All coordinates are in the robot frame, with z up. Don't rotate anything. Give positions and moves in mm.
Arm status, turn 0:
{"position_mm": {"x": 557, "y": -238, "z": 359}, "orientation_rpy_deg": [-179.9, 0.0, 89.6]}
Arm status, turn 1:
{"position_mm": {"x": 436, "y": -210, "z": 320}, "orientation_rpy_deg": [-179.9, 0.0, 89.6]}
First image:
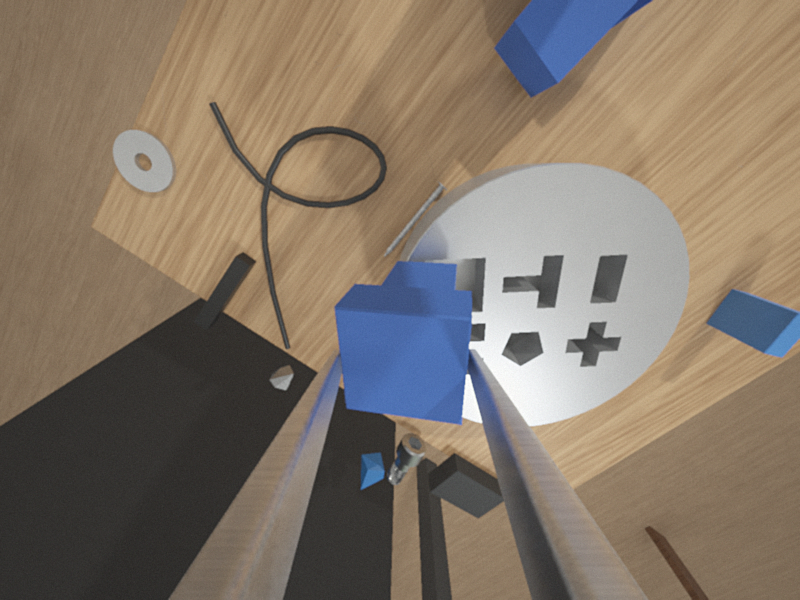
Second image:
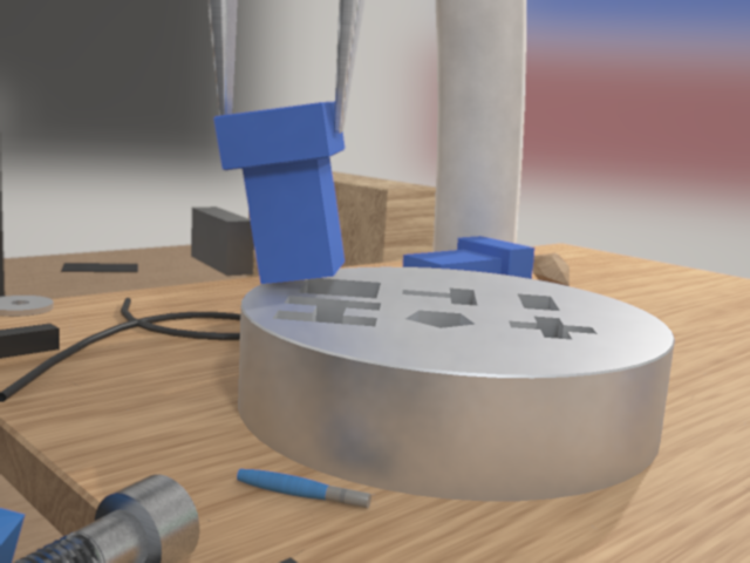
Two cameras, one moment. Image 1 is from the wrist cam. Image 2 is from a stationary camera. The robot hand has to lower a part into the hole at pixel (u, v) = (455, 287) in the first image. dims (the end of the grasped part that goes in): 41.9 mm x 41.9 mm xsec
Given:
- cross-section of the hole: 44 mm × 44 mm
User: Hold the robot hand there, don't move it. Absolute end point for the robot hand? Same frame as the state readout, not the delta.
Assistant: {"x": 436, "y": -210, "z": 320}
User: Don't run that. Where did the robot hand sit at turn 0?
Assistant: {"x": 557, "y": -238, "z": 359}
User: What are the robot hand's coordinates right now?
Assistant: {"x": 436, "y": -210, "z": 320}
